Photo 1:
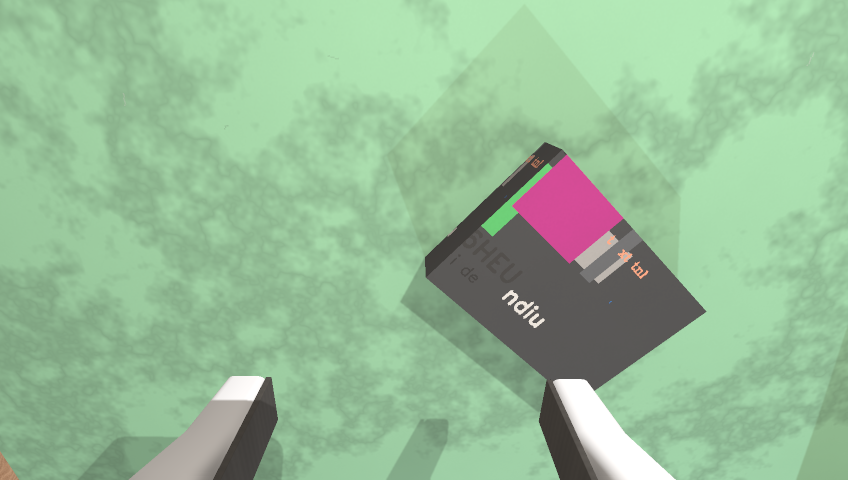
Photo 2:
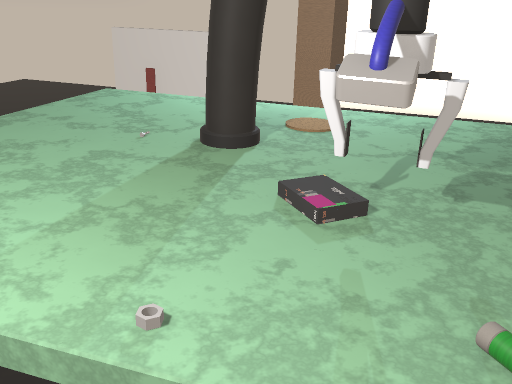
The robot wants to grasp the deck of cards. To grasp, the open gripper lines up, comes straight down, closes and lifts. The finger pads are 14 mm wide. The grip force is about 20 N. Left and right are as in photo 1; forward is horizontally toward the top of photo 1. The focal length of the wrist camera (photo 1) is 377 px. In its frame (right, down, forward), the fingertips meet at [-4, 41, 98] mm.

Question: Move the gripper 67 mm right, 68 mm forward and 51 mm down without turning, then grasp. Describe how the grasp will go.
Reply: The fingers miss it, and close on air.

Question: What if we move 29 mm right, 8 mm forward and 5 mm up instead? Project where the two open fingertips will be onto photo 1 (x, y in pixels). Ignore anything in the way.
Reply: [384, 384] and [668, 387]

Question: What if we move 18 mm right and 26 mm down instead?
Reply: [360, 336] and [573, 338]

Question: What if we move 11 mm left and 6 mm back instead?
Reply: [236, 416] and [498, 418]

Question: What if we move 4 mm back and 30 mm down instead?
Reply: [308, 338] and [513, 341]

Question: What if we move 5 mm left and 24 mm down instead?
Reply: [285, 340] and [503, 343]

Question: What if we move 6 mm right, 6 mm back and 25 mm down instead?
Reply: [324, 352] and [534, 355]
